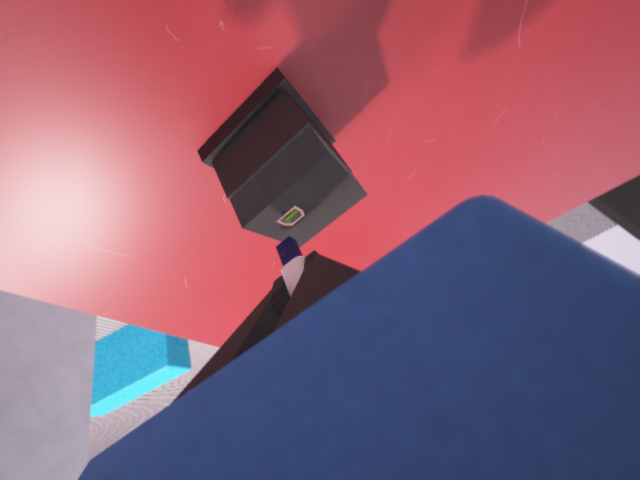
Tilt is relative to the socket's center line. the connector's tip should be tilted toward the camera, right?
yes
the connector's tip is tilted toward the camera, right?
no
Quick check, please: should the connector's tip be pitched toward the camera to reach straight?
Yes
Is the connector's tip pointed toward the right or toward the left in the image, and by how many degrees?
Toward the right, 4°
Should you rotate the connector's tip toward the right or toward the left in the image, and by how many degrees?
Toward the left, 4°
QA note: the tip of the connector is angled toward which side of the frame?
Right
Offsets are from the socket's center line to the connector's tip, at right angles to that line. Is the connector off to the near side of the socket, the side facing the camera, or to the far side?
far
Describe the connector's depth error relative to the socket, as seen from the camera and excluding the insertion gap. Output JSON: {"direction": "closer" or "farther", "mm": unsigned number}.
{"direction": "farther", "mm": 7.6}
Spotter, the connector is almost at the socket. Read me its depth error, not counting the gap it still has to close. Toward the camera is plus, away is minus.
-7.6 mm
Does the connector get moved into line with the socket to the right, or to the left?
right
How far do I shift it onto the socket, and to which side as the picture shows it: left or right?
7.2 mm to the right
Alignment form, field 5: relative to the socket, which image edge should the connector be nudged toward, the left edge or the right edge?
Right edge
